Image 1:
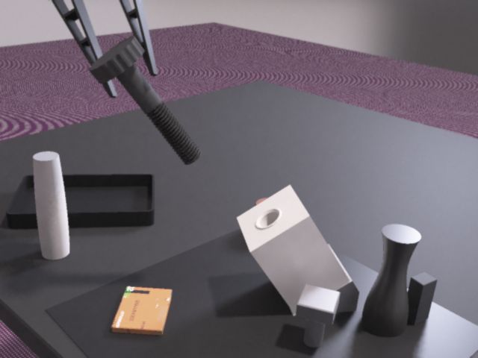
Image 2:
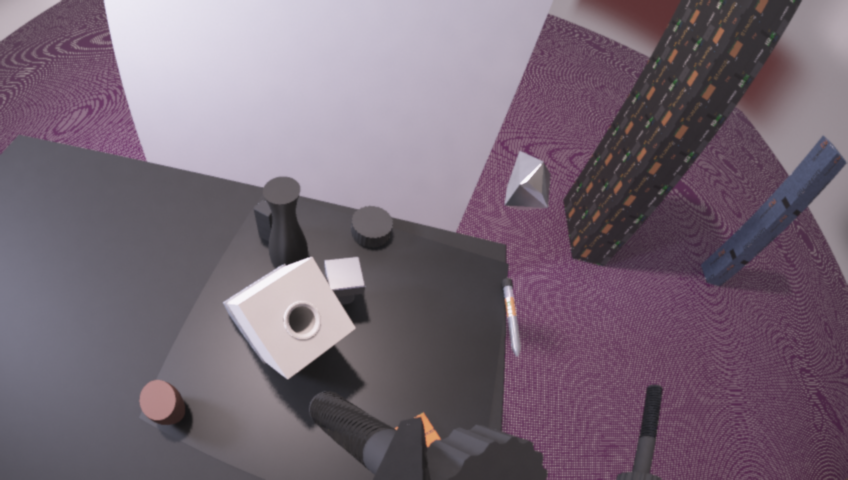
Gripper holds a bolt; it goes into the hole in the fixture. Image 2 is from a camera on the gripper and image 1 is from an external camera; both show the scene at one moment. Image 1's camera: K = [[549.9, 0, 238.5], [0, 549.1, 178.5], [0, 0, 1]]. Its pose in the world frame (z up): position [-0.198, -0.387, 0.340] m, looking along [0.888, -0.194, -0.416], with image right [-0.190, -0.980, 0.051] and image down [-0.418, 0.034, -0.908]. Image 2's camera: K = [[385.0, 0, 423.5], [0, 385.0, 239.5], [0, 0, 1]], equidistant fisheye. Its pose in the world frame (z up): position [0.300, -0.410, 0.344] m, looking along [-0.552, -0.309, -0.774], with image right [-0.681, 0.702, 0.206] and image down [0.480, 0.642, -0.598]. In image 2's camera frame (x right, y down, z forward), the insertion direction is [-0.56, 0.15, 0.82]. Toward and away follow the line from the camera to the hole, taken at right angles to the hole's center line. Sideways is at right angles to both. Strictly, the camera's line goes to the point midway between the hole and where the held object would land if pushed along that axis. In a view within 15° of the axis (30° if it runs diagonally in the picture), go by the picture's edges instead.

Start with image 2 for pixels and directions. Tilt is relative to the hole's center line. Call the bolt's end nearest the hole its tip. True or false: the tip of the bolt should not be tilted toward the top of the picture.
True

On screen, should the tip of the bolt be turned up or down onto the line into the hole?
down

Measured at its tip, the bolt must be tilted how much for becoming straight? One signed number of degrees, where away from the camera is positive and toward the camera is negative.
+2°
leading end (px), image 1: [193, 158]
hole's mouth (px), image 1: [268, 217]
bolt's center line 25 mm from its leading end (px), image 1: [177, 138]
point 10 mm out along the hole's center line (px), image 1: [262, 210]
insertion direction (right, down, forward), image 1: [0.50, 0.74, 0.45]
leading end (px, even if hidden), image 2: [326, 408]
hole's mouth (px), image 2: [302, 320]
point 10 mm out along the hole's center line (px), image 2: [306, 321]
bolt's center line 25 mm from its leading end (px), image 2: [345, 423]
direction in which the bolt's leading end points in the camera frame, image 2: [-0.57, 0.11, 0.81]
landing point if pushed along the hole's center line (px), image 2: [288, 380]
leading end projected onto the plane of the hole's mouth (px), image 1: [235, 217]
